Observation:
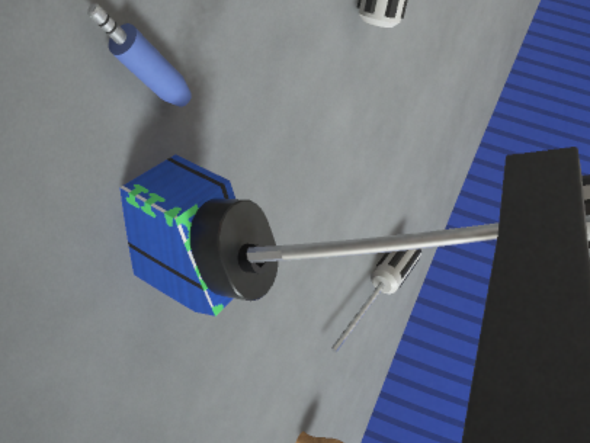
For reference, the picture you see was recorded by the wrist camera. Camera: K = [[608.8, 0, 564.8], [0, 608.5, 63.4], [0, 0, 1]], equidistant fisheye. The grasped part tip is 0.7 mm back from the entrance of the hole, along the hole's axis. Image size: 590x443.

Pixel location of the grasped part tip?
(249, 255)
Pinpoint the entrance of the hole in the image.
(260, 259)
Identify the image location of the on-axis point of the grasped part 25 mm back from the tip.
(338, 248)
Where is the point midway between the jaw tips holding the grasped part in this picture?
(552, 210)
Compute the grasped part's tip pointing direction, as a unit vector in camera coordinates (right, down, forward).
[-0.98, 0.12, -0.13]
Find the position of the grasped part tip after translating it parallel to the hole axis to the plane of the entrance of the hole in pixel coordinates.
(247, 254)
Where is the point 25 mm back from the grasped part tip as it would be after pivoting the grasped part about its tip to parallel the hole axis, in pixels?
(325, 262)
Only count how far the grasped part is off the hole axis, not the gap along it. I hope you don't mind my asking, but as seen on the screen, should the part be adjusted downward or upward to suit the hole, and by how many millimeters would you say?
Downward, 1 mm
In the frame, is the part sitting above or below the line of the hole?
Above
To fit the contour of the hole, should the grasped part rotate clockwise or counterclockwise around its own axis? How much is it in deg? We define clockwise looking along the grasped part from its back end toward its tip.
Hard to tell from this view: probably between 22° clockwise and 13° counterclockwise. I'd look again from closer, or from another side.
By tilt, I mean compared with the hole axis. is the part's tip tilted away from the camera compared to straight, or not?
no
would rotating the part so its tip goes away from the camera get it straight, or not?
yes
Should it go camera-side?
No.
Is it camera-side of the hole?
Yes.
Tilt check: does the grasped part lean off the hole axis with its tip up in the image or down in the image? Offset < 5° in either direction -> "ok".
down
